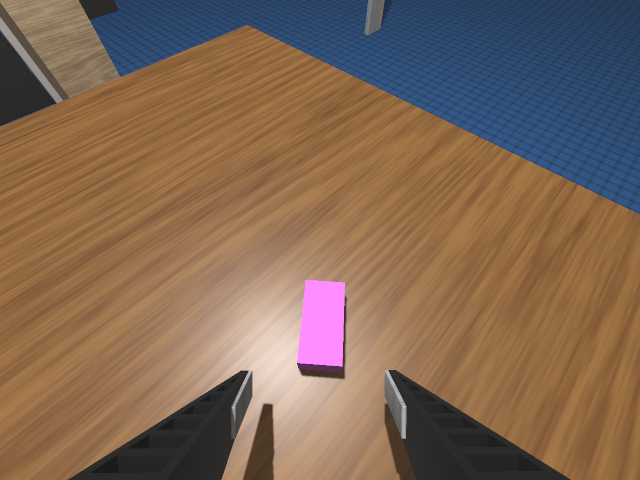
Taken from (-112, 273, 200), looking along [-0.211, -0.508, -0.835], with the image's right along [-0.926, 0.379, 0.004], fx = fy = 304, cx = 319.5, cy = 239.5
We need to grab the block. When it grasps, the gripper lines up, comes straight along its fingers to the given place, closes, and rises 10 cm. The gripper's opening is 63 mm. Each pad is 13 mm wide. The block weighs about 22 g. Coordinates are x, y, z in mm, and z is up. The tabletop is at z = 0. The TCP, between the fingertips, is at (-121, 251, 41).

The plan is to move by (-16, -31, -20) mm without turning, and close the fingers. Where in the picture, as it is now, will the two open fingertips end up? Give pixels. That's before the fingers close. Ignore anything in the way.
(270, 324) and (375, 324)

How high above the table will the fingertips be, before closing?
21 mm

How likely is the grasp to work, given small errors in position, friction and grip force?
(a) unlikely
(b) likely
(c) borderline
c

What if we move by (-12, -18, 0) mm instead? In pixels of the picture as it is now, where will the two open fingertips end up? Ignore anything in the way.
(265, 337) and (387, 337)

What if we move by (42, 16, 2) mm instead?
(164, 462) and (315, 461)

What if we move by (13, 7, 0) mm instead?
(228, 411) and (366, 411)

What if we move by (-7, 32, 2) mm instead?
(288, 451) and (436, 451)

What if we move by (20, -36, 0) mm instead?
(195, 328) and (316, 328)

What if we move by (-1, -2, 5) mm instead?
(252, 375) and (386, 375)

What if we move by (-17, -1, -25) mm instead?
(288, 375) and (401, 375)
